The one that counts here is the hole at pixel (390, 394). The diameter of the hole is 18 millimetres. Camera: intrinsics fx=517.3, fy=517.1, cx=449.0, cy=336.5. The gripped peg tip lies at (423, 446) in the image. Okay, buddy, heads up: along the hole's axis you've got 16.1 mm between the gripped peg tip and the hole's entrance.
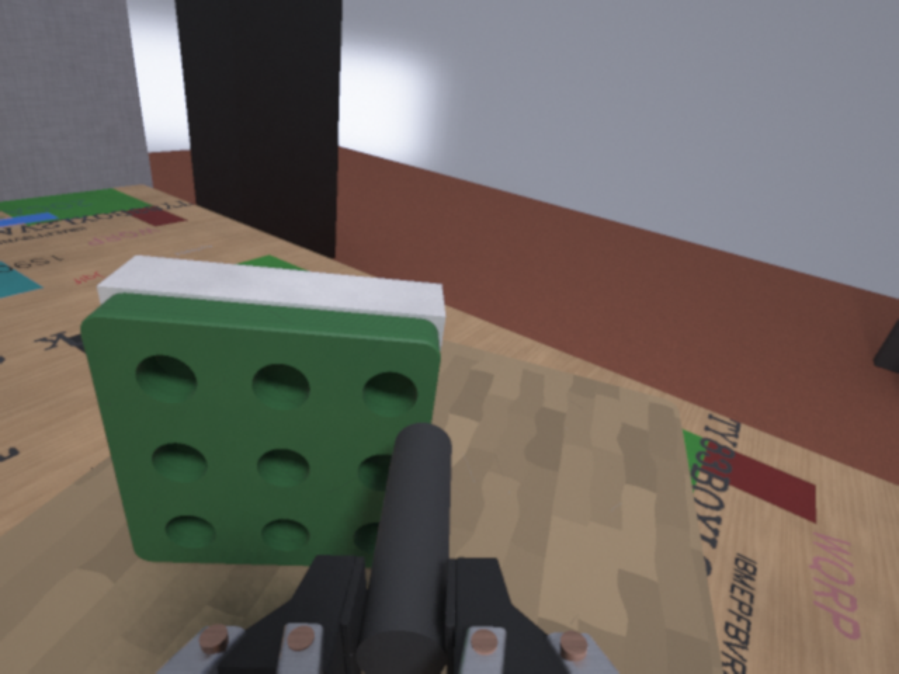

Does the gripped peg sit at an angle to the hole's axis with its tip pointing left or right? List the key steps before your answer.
Tip at (423, 446)
50 mm back along its center line: (408, 591)
If it were straight, that would be at (428, 597)
The difference has a component of 20.5 px left
At about 4.52 px/mm, that's 20.5 / 4.52 = 4.5 mm
Its rear end leans asin(4.5 / 50) = 5° that way, so its tip points right
So: Right
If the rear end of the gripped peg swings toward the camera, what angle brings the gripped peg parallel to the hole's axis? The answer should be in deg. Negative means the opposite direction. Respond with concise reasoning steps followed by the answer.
Tip at (423, 446)
50 mm back along its center line: (408, 591)
If it were straight, that would be at (428, 597)
The difference has a component of 6.3 px toward the camera
At about 2.83 px/mm, that's 6.3 / 2.83 = 2.2 mm
Its rear end leans asin(2.2 / 50) = 3° that way, so its tip points away from the camera
So: -3
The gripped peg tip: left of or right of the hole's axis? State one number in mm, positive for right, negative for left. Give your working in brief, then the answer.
Tip at (423, 446), hole at (390, 394)
Gap along the axis ≈ 16.1 mm
Pushed straight in, it lands at (422, 413)
Its miss has a component of 32.3 px right
Scale that way ≈ 3.05 px/mm
Offset = 32.3 / 3.05 = 10.6 mm
So: 10.6
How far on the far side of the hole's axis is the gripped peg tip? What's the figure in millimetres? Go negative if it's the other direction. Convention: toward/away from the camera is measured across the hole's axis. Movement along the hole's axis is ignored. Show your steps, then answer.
Tip at (423, 446), hole at (390, 394)
Gap along the axis ≈ 16.1 mm
Pushed straight in, it lands at (422, 413)
Its miss has a component of 18.7 px away from the camera
Scale that way ≈ 2.45 px/mm
Offset = 18.7 / 2.45 = 7.6 mm
So: 7.6
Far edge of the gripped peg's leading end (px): (422, 468)
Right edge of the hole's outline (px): (417, 394)
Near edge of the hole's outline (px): (389, 371)
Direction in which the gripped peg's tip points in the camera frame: [0.02, -0.45, 0.89]
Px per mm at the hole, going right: 3.1
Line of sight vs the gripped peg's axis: 39°
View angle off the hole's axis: 36°
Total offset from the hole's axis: 13.1 mm
